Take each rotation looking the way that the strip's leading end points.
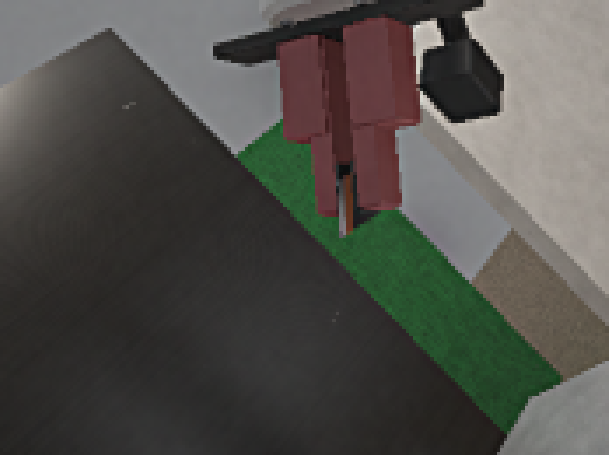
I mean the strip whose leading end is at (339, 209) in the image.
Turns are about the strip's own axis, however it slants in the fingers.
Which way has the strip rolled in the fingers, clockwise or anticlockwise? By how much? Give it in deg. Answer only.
16.1° anticlockwise
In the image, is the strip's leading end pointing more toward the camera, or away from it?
Toward
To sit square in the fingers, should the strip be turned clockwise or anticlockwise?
Clockwise
